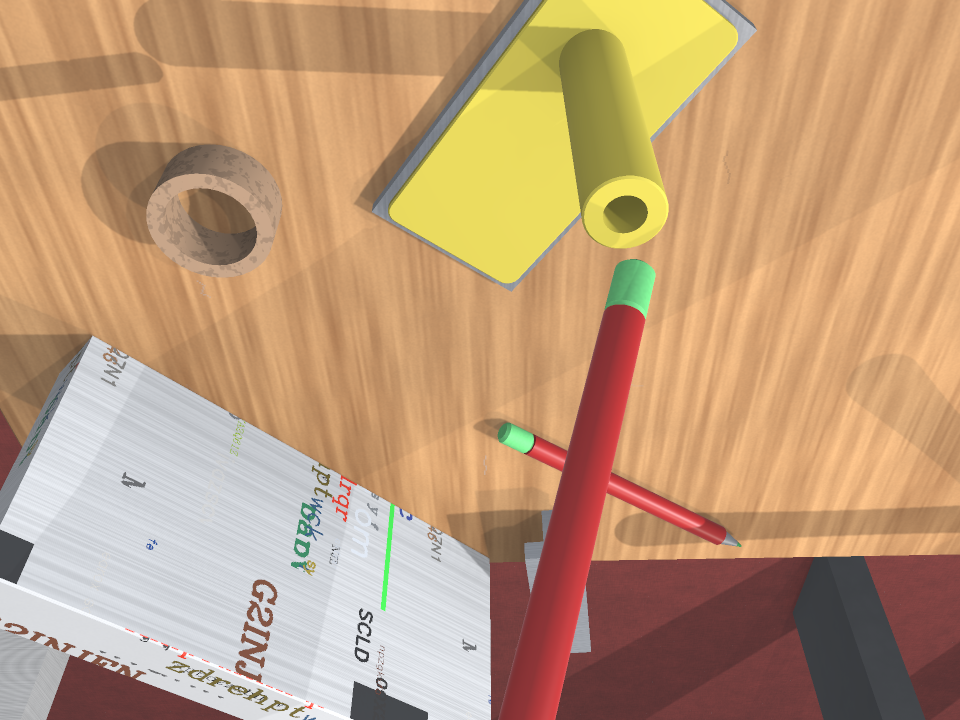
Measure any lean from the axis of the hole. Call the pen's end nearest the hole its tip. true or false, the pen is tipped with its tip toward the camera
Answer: true

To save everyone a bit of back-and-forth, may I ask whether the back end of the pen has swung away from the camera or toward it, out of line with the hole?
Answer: Away

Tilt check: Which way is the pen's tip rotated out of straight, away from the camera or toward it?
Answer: The tip is rotated 10° toward the camera.

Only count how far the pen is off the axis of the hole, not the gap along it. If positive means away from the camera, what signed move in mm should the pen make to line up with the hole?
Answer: -8 mm

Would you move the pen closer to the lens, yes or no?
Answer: Yes

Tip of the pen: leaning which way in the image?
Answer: Right

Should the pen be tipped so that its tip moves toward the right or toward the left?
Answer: Its tip should move toward the left.

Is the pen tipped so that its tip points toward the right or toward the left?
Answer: Its tip points toward the right.
